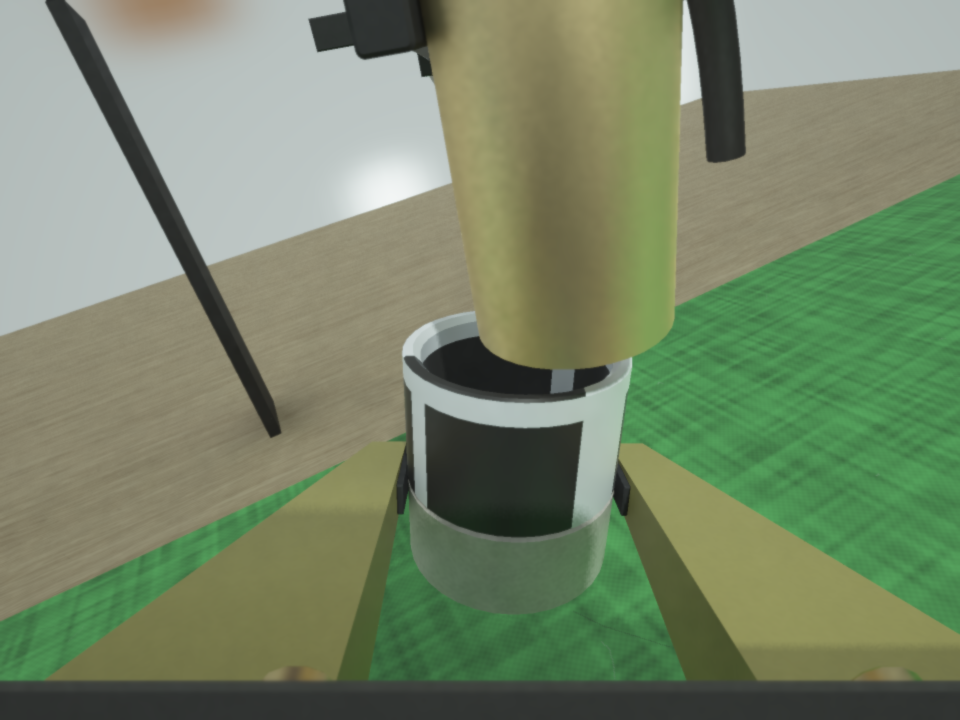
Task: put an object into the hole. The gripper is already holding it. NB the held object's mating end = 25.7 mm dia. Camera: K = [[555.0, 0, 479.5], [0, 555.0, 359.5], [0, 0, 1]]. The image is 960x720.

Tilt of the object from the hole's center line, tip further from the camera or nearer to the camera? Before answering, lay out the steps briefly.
If it were straight, the object would be seen about 70° from end-on
It's seen about 62° from end-on
Its rear end leans 70 - 62 = 8° nearer to the camera, so its tip points further from the camera
=> Further
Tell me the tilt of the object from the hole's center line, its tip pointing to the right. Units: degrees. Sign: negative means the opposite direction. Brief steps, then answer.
Tip at (573, 317)
30 mm back along its center line: (553, 68)
If it were straight, that would be at (596, 64)
The difference has a component of 43.2 px to the left
At about 9.25 px/mm, that's 43.2 / 9.25 = 4.7 mm
Its rear end leans asin(4.7 / 30) = 9° that way, so its tip points to the right
=> 9
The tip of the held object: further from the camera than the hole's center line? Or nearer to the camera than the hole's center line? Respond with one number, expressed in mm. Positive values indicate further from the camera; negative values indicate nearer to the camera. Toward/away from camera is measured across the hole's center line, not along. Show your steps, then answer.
Tip at (573, 317), hole at (516, 346)
Gap along the axis ≈ 9.0 mm
Pushed straight in, it lands at (567, 377)
Its miss has a component of 27.5 px nearer to the camera
Scale that way ≈ 2.75 px/mm
Offset = 27.5 / 2.75 = 10.0 mm
=> -10.0
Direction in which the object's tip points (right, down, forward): [0.15, 0.84, 0.51]
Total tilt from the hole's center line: 12 degrees
